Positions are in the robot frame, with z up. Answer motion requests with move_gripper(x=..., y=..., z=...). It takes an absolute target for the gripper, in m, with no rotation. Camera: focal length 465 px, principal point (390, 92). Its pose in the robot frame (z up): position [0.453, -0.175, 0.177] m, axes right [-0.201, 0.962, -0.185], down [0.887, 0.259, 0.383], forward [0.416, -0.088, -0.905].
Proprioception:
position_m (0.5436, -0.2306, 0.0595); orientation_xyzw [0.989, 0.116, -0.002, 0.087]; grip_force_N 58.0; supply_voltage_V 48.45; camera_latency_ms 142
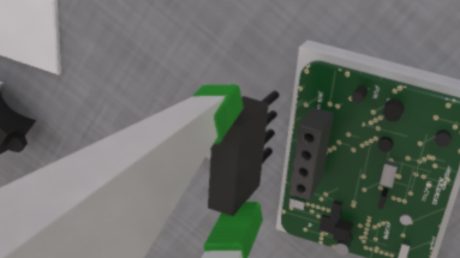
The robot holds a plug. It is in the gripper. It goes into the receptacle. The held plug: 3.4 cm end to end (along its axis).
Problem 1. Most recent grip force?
58.0 N

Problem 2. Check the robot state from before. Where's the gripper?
(0.5436, -0.2306, 0.0595)

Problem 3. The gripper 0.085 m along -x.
move_gripper(x=0.4586, y=-0.2306, z=0.0595)

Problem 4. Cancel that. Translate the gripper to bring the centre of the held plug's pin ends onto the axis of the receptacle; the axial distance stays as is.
move_gripper(x=0.5587, y=-0.2166, z=0.0595)
